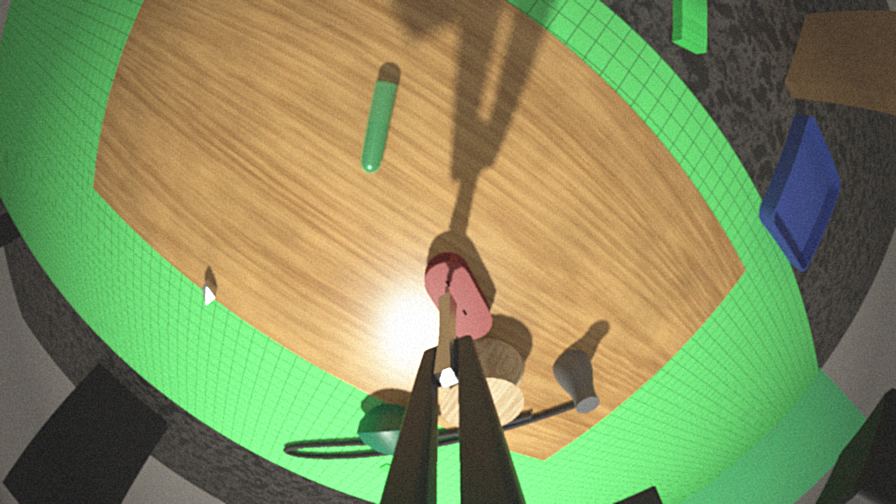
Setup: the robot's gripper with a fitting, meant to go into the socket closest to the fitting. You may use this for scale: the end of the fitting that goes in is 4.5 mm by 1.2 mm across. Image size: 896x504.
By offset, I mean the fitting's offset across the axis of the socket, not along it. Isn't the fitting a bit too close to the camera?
No
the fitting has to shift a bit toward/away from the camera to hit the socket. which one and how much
toward, 1.3 mm
